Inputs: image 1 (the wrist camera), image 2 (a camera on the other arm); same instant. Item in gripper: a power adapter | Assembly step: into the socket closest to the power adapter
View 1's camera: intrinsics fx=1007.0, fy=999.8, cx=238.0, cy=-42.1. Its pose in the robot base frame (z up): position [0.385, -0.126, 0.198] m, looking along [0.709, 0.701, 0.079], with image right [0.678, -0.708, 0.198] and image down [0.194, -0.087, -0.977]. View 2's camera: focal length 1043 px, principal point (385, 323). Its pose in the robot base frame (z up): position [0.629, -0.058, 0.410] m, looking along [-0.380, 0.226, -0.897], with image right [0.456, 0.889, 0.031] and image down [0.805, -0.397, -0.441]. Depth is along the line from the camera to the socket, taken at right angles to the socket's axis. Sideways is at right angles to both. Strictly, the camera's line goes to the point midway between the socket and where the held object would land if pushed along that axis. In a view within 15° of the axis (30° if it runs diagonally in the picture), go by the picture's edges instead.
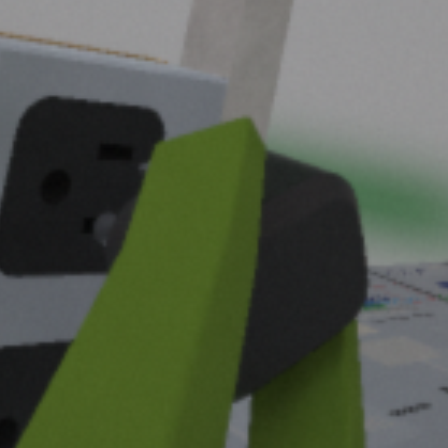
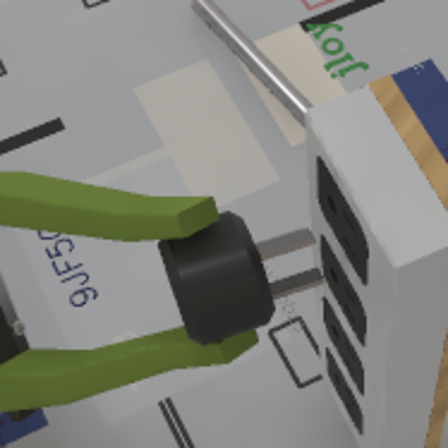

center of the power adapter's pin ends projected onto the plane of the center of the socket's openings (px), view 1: (96, 195)
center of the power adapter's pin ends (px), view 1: (134, 211)
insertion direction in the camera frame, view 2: [0.89, -0.40, 0.23]

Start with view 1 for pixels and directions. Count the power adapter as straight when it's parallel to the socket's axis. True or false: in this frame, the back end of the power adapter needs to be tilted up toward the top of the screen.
True
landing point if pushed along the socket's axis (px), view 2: (346, 231)
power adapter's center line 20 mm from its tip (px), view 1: (210, 248)
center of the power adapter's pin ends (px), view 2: (312, 246)
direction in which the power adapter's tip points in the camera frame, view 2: [0.93, -0.32, 0.17]
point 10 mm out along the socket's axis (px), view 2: (308, 235)

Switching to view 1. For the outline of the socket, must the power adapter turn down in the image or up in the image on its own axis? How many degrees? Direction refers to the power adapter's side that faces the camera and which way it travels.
28° up

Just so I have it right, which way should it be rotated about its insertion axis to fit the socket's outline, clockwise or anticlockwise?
Clockwise
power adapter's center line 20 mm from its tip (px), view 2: (240, 269)
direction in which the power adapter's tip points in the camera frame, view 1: [-0.63, -0.08, 0.77]
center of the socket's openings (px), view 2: (341, 221)
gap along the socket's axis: 10.3 mm

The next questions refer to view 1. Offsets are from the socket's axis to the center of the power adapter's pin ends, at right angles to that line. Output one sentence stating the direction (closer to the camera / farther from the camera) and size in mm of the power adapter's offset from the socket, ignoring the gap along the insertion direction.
The power adapter is 3.0 mm farther from the camera.
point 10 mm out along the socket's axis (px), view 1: (122, 203)

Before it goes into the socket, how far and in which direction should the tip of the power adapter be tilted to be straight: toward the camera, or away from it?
6° toward the camera
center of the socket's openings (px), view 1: (84, 188)

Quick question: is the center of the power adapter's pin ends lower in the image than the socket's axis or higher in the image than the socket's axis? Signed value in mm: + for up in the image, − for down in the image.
-0.3

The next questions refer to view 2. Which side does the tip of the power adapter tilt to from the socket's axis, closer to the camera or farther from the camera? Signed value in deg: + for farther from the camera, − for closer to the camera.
-4

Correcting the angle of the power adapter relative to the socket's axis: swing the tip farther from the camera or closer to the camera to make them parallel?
farther
